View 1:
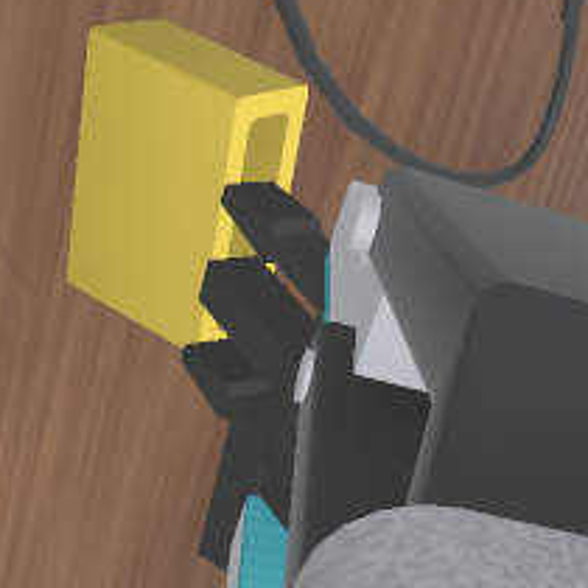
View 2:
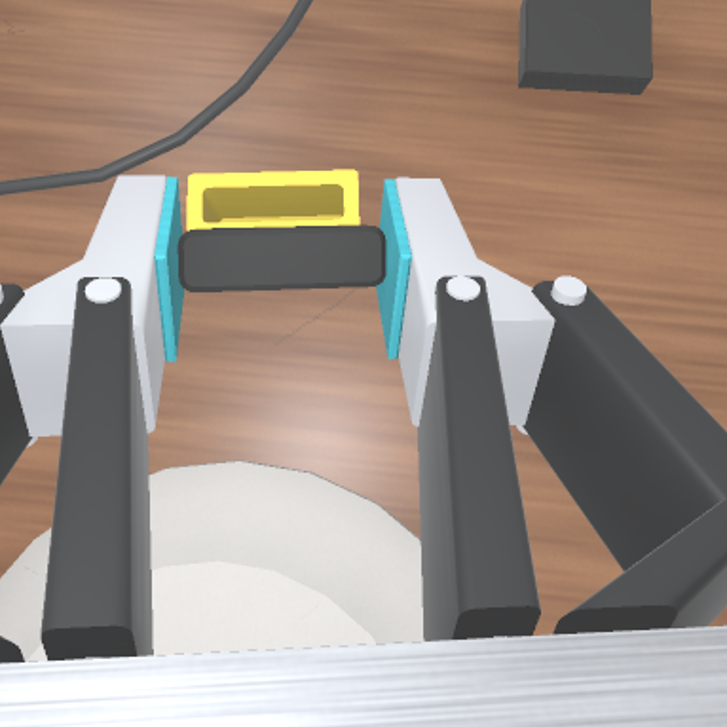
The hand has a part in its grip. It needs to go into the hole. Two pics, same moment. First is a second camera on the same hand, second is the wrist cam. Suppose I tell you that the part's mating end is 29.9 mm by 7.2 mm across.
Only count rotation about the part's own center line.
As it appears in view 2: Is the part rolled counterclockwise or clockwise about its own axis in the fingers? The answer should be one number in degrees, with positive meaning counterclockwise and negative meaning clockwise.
1
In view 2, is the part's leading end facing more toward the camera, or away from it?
away
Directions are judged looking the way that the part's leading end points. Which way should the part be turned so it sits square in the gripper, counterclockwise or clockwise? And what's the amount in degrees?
1 deg clockwise
